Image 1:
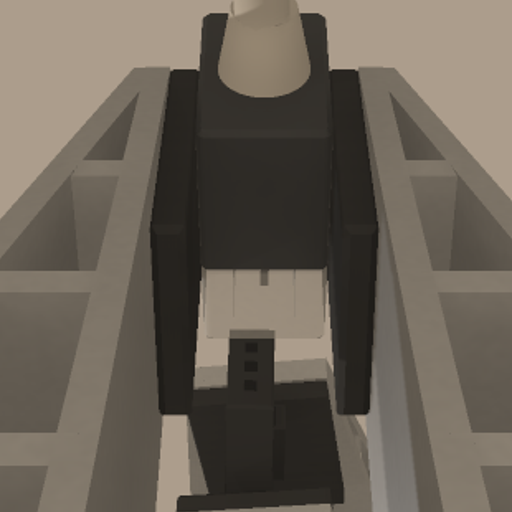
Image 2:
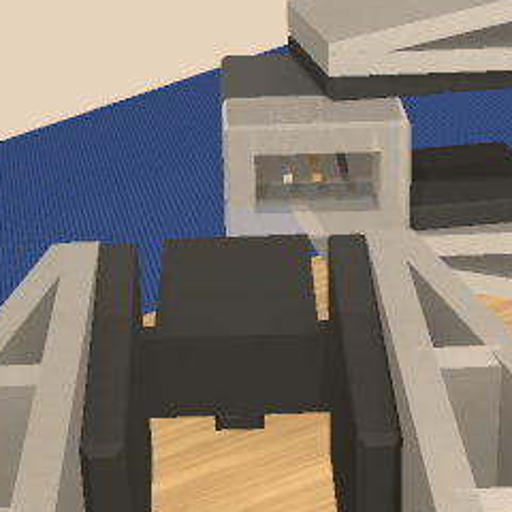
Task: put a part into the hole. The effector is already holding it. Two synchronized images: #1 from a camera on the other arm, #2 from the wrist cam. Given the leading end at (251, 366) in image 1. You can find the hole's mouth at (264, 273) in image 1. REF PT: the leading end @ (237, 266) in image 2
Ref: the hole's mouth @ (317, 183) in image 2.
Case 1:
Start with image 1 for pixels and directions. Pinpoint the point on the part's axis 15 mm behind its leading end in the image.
(250, 449)
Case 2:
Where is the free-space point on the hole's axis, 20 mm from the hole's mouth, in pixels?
(264, 409)
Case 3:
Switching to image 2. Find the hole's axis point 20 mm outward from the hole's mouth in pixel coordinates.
(334, 270)
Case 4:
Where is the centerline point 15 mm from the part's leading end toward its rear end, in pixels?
(237, 350)
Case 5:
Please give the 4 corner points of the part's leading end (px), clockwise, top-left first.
(164, 237), (308, 232), (309, 295), (167, 300)
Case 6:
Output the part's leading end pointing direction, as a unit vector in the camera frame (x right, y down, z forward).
[0.01, -0.36, 0.93]
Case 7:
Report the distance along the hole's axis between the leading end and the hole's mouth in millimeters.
22.3 mm
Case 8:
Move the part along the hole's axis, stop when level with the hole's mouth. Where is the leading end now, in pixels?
(232, 169)
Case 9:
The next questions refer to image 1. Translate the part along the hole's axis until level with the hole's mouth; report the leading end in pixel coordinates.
(249, 217)
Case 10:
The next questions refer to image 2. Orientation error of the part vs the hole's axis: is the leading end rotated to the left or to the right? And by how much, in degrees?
right, 1°
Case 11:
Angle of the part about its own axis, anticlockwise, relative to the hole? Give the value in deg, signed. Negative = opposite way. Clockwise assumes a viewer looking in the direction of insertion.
1
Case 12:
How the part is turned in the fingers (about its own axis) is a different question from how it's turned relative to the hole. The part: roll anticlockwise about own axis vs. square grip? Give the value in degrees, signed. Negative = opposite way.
0
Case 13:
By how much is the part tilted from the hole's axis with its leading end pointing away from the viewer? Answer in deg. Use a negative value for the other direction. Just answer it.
1
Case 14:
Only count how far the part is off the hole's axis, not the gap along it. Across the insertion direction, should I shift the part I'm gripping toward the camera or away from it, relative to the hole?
I should shift it away from the camera.
